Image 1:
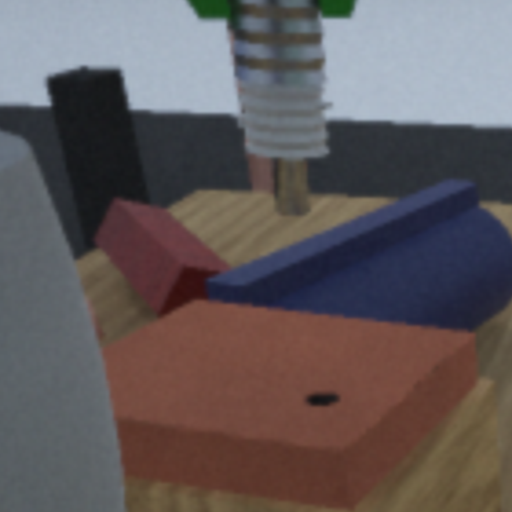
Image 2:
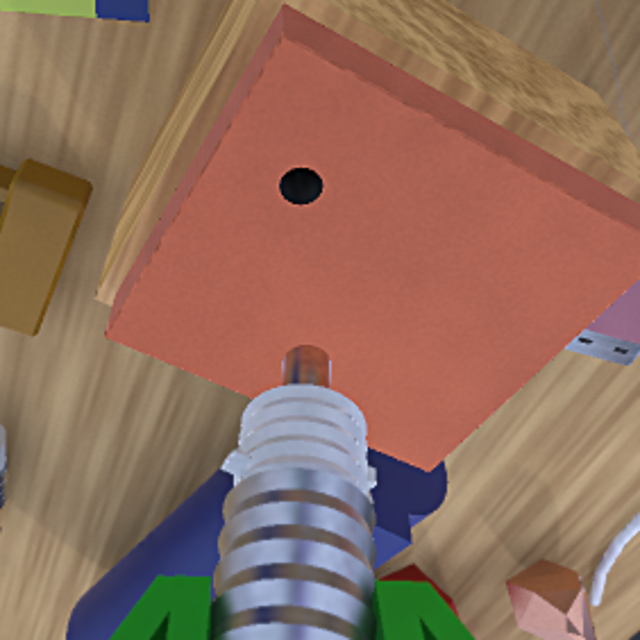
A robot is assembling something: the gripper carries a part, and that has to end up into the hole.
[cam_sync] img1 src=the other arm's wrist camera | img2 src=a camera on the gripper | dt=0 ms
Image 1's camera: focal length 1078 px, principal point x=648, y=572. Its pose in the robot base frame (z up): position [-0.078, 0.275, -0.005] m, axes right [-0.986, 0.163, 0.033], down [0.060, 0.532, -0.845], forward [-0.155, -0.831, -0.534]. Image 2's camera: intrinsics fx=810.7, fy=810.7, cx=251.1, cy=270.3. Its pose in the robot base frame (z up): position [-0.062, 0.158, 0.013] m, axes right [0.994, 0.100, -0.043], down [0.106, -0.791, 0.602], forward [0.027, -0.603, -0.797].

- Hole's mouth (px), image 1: x=322, y=399
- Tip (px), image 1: x=293, y=212
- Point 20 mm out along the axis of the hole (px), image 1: x=305, y=278
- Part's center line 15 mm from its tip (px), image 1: x=284, y=106
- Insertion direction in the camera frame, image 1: [-0.03, 0.84, 0.53]
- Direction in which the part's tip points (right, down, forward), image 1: [-0.08, 0.85, 0.52]
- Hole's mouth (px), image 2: x=301, y=186
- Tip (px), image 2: x=307, y=361
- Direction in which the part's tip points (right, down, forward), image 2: [0.09, -0.60, 0.79]
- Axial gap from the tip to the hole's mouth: 29 mm
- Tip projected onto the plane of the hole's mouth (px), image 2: x=304, y=207
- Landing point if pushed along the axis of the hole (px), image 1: x=318, y=392
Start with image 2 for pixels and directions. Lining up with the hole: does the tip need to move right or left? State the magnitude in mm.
0 mm
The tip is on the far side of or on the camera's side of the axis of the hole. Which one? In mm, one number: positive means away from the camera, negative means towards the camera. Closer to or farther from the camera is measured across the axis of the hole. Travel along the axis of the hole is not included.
3
